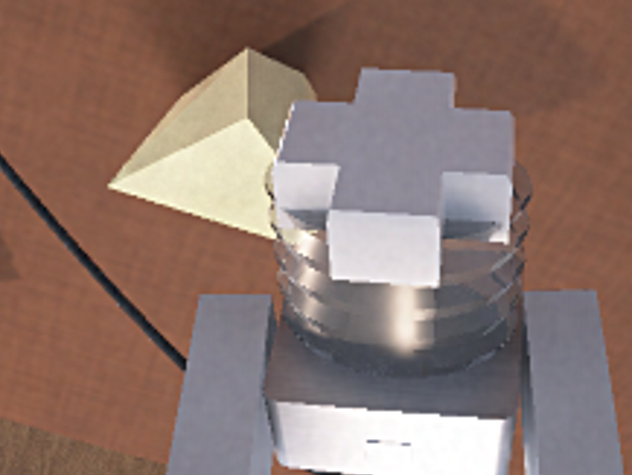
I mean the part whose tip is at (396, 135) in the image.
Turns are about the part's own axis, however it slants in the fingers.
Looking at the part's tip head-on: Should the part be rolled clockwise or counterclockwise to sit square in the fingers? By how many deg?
6 degrees counterclockwise
